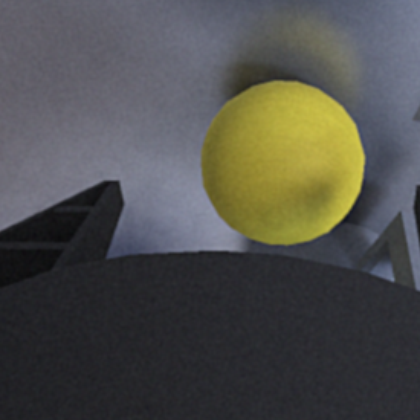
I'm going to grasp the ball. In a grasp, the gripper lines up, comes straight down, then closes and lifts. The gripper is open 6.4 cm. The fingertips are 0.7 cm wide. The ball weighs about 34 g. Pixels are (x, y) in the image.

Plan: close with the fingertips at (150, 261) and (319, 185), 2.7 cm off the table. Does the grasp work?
No
